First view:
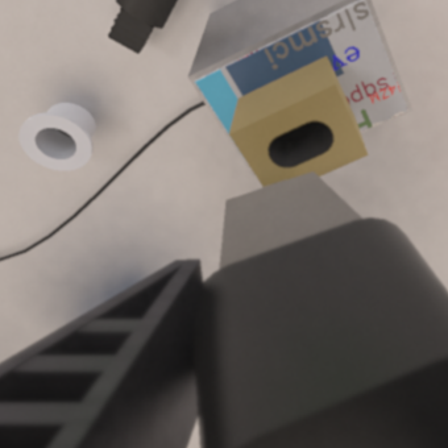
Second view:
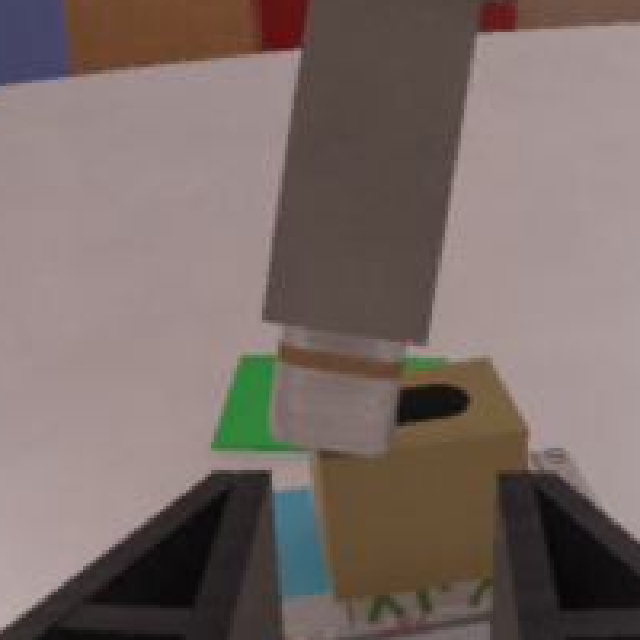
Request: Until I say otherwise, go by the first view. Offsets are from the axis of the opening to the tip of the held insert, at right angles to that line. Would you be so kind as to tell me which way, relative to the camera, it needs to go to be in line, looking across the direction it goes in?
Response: Toward the camera
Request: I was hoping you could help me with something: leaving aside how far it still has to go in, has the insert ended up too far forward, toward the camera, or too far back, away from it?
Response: back
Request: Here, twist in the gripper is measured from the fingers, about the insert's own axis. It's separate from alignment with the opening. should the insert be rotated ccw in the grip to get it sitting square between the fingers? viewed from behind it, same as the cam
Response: no
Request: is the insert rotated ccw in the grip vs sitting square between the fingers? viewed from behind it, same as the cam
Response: yes
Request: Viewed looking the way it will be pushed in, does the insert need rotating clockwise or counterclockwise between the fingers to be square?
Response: clockwise
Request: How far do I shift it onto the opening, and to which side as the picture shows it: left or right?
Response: 6.9 mm to the right
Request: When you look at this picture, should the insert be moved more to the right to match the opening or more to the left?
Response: right
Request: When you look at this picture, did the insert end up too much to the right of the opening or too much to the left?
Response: left
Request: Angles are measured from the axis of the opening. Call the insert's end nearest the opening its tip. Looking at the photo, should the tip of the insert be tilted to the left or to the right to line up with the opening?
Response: To the right.
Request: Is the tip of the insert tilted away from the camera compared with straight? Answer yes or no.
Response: yes
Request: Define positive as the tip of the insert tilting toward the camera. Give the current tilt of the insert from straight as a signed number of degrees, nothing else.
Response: -20
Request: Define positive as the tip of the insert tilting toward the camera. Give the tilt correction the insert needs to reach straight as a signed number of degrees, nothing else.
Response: 20
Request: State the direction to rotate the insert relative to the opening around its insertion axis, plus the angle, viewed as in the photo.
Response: counterclockwise, 11°
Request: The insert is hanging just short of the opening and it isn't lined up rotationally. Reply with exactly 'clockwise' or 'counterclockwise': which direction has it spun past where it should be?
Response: clockwise
